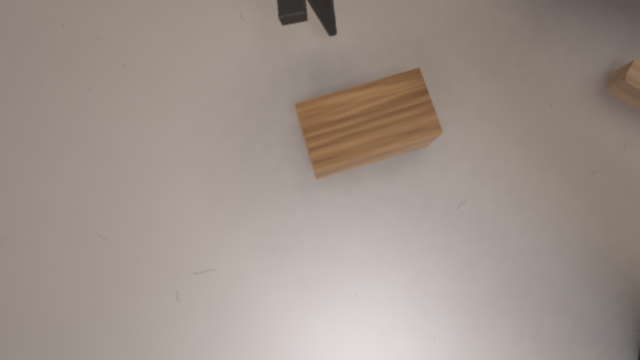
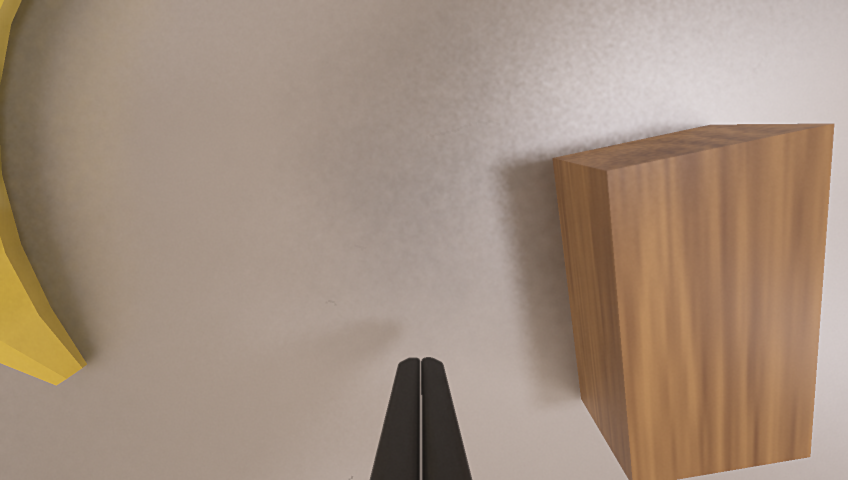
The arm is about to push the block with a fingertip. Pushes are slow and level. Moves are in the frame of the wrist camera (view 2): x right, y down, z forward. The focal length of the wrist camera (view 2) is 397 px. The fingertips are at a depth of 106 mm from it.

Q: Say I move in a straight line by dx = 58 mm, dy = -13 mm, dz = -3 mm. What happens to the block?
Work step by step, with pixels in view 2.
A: The push goes from [420, 364] to [643, 319].
In view 2, it goes mostly right.
The center of mass is at [673, 298]. Projected to the push's height, it's at [688, 308].
The push's line passes through the center of mass.
Pushing right, through the center of mass, slides it with almost no turn.
Answer: It slides along with almost no turn.
